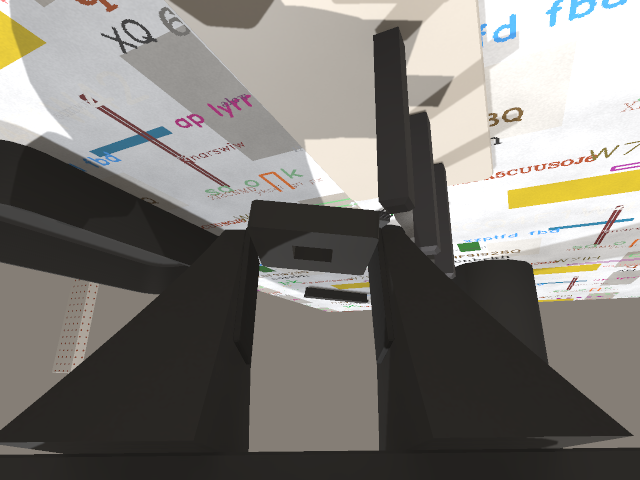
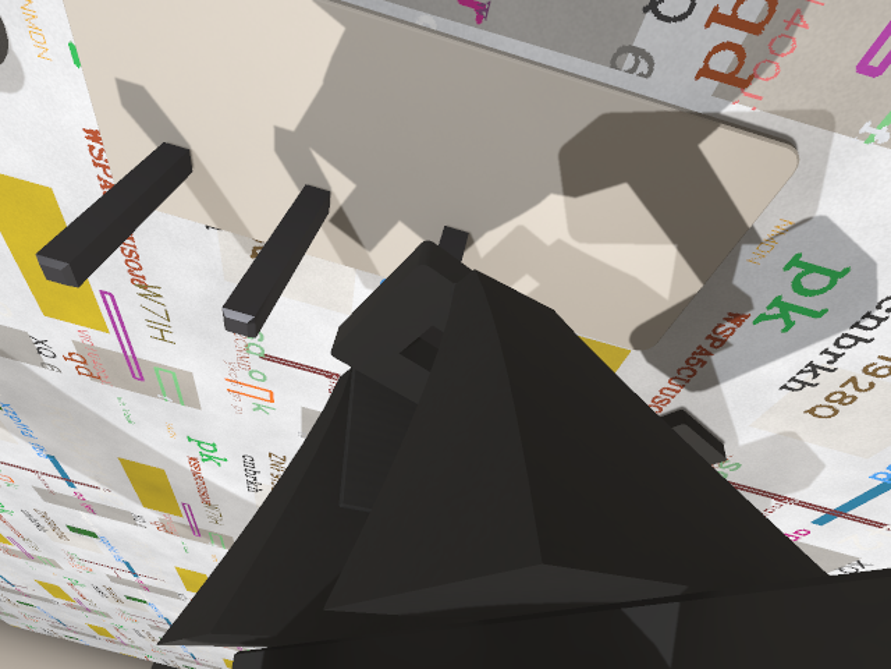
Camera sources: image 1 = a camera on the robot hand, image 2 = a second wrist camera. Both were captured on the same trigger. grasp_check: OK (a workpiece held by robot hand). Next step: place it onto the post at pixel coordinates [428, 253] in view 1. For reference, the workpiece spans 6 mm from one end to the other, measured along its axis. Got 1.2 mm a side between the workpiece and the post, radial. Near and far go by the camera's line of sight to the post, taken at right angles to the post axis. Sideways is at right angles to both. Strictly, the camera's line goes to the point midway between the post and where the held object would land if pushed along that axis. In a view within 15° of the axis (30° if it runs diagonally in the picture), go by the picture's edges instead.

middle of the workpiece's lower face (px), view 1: [315, 229]
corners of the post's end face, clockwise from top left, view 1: [419, 252], [434, 250], [436, 254], [422, 255]
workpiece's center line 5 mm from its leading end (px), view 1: [313, 249]
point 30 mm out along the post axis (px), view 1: [435, 356]
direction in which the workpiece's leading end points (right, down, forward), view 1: [0.09, -0.93, 0.37]
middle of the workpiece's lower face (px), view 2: [440, 327]
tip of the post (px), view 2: [236, 327]
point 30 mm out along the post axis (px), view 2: [154, 457]
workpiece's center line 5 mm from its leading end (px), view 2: [437, 348]
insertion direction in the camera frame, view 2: [0.18, -0.71, 0.68]
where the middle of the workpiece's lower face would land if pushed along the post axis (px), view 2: [443, 316]
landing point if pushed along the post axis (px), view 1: [315, 219]
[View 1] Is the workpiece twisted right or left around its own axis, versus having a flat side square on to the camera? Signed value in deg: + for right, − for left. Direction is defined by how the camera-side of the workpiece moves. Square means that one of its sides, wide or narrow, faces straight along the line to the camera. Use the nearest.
-2
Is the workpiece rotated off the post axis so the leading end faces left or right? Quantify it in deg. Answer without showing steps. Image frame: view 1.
right, 4°
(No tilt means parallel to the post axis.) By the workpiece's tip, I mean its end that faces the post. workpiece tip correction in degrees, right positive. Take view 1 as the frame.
-4
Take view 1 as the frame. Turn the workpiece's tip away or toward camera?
toward
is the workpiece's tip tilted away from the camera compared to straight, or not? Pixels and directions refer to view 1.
yes
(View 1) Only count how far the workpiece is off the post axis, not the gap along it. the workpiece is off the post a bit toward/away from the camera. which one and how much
toward, 32 mm
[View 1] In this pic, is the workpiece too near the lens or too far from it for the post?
Too near
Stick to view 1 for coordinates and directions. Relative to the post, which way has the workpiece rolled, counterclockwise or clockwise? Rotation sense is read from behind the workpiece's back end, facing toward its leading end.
clockwise
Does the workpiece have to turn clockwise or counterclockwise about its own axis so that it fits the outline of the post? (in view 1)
counterclockwise
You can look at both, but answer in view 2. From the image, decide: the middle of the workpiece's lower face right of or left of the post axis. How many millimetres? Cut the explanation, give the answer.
right, 34 mm
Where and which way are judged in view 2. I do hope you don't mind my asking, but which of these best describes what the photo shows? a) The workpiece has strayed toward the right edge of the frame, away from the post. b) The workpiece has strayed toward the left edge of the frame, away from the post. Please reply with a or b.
a
